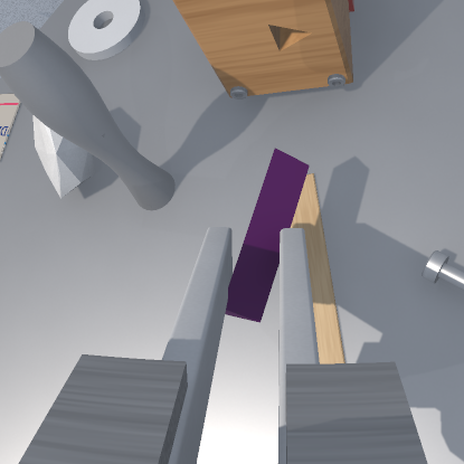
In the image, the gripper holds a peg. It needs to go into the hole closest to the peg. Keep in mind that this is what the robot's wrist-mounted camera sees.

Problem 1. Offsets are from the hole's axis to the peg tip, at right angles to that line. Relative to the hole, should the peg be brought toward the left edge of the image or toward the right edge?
It should be brought toward the left edge.
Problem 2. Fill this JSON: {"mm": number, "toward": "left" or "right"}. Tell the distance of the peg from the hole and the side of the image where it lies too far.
{"mm": 1, "toward": "right"}
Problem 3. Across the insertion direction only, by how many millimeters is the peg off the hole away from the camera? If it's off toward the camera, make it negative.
+3 mm
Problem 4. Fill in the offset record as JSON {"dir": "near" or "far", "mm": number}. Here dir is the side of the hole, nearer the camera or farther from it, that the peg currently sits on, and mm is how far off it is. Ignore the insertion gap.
{"dir": "far", "mm": 3}
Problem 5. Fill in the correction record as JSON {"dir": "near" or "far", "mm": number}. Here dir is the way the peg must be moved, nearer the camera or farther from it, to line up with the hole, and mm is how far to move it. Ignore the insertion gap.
{"dir": "near", "mm": 3}
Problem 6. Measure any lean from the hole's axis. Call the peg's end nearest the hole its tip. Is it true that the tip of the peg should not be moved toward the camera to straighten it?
Yes
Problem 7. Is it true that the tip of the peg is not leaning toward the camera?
No
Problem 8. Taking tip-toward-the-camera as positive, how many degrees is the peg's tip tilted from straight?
4 degrees
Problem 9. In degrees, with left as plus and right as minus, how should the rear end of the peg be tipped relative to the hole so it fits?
-15°
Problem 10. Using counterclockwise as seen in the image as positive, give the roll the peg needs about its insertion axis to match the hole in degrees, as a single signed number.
15
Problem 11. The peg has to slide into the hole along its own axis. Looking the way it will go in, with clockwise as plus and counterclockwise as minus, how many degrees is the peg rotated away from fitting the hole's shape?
+15°
